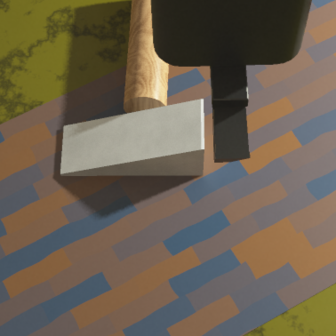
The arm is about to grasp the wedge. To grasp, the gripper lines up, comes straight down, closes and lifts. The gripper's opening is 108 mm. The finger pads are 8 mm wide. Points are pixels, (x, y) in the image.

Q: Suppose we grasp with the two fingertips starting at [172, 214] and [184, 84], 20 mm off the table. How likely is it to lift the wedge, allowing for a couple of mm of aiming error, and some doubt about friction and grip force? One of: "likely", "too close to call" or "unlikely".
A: likely
